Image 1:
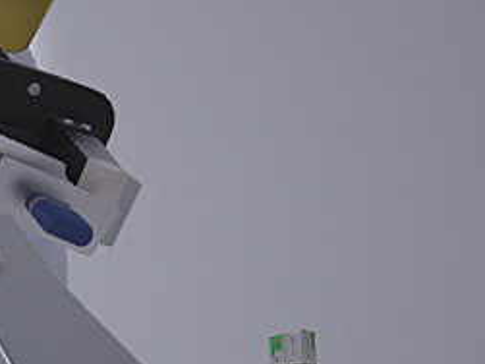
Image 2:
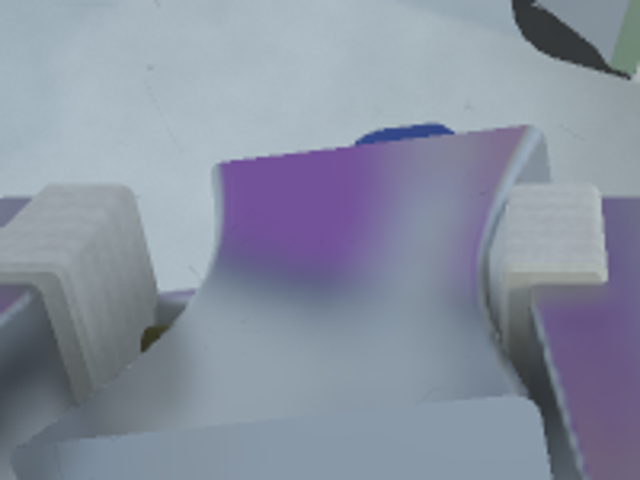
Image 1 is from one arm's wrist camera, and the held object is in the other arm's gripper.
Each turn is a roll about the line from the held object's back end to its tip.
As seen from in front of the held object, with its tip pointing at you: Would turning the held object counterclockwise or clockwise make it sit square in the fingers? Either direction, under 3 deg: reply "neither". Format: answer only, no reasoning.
counterclockwise
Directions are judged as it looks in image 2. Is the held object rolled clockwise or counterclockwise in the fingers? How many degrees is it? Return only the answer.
7 deg counterclockwise
